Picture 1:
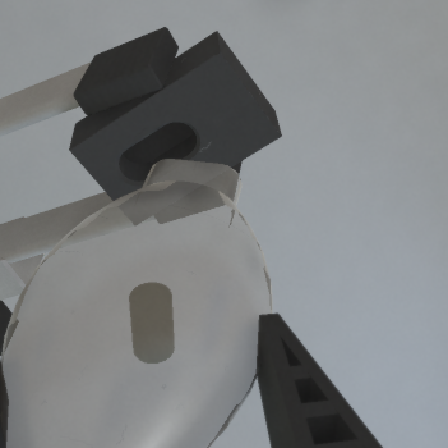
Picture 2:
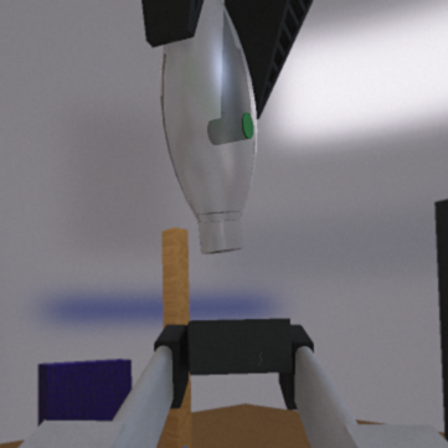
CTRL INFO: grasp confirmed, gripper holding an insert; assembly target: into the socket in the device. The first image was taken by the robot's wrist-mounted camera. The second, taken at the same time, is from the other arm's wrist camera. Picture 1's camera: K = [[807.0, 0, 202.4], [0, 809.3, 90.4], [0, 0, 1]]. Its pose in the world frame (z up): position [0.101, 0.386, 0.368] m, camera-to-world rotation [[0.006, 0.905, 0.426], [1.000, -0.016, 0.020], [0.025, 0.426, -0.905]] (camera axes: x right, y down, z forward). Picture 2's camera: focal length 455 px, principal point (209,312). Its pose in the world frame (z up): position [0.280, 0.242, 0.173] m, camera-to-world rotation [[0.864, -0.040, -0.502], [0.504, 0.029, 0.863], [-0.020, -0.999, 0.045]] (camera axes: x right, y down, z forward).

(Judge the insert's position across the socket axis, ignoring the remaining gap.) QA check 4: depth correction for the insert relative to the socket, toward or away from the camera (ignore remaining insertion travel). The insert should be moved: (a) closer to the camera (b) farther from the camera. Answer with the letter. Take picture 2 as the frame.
a
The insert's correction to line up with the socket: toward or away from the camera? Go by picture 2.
Toward
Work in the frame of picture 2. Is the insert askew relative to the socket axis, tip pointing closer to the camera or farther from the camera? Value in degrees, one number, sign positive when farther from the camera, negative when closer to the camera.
14
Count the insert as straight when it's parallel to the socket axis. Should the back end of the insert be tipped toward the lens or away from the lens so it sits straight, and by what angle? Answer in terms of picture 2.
Away from the lens, 14°
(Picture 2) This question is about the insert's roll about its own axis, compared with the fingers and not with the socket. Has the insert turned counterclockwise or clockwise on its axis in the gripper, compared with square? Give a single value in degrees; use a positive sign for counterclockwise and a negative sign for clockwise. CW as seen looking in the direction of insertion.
0
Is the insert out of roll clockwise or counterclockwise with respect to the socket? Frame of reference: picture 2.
clockwise
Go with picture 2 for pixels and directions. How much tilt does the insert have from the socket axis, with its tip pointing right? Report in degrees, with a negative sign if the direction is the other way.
3
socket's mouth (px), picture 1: (157,154)
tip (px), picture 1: (196,177)
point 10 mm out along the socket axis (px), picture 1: (156,172)
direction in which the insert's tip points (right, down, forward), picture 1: [0.21, -0.47, 0.86]
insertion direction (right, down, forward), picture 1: [-0.03, -0.41, 0.91]
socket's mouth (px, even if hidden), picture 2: (231,322)
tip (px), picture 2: (222,251)
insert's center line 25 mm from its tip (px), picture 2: (217,180)
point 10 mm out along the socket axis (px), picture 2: (231,292)
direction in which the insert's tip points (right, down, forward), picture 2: [0.09, 0.98, 0.19]
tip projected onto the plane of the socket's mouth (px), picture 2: (225,323)
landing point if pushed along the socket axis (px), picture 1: (193,126)
